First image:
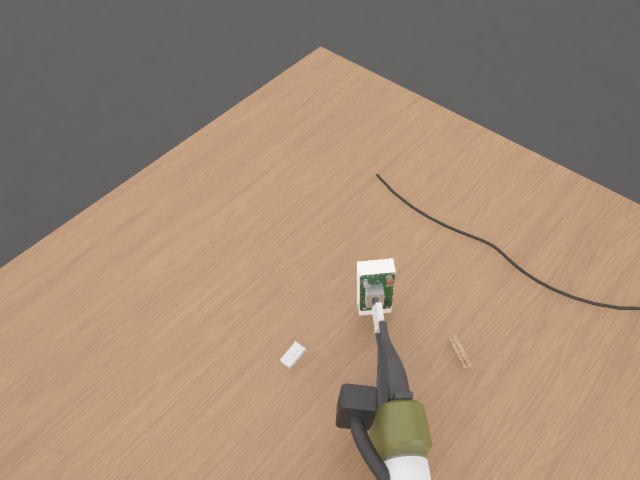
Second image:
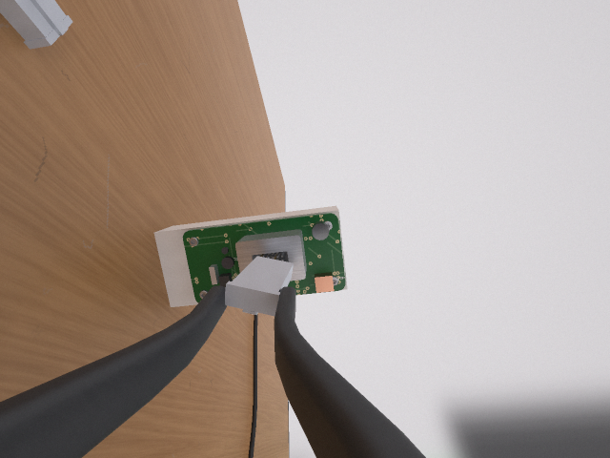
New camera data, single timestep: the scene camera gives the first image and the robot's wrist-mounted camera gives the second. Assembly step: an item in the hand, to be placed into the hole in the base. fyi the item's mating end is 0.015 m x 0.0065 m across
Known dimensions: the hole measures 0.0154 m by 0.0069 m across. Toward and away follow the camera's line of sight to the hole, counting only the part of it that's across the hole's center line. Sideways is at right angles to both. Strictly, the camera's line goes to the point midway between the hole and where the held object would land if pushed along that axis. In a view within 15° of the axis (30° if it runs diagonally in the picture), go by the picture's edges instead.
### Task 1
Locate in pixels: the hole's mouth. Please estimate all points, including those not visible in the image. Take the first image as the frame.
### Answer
(375, 300)
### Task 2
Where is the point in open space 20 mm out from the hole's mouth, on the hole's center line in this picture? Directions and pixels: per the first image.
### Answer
(377, 316)
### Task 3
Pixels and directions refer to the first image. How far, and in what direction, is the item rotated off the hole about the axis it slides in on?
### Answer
16 degrees clockwise
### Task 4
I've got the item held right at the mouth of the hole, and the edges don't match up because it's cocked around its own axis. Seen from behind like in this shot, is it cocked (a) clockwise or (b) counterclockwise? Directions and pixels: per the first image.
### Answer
a
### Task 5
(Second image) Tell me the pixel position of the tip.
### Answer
(274, 266)
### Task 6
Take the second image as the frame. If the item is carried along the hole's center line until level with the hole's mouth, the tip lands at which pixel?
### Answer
(277, 261)
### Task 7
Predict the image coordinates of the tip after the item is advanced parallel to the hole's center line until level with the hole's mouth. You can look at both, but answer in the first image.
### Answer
(375, 299)
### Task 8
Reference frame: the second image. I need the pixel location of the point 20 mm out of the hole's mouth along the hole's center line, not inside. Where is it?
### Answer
(261, 278)
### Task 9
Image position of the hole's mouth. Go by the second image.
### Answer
(270, 260)
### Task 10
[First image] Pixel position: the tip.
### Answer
(376, 305)
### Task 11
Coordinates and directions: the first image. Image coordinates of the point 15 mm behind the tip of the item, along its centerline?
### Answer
(378, 318)
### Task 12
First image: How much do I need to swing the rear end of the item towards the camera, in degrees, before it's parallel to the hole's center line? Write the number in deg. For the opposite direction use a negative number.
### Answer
+5
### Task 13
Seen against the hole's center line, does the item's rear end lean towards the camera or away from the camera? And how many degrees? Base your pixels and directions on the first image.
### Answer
Away, 5 degrees
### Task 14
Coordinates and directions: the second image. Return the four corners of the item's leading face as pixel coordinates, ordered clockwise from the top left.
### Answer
(257, 255), (293, 262), (291, 278), (255, 270)
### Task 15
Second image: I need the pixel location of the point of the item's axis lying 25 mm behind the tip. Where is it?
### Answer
(255, 294)
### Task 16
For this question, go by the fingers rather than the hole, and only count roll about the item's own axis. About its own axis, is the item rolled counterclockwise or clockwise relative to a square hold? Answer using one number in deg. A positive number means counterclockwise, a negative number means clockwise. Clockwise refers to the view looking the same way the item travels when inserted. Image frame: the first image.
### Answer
-8
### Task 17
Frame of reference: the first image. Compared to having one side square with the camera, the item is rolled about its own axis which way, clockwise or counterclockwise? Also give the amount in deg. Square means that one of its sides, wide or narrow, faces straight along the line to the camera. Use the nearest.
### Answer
Hard to tell from this view: somewhere between 45 degrees clockwise and 11 degrees clockwise. A closer look or another angle would help.
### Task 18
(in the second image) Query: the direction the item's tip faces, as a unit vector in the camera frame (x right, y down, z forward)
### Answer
[0.14, -0.17, 0.98]
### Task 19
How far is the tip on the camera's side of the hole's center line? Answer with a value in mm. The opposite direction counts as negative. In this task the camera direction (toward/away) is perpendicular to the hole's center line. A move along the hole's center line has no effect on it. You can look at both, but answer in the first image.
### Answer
+3
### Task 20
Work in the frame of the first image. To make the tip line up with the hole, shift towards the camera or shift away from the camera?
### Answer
Away
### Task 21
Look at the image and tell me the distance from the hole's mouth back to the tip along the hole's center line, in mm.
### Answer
7 mm
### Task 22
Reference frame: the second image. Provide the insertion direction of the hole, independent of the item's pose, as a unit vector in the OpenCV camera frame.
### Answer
[0.05, -0.16, 0.99]
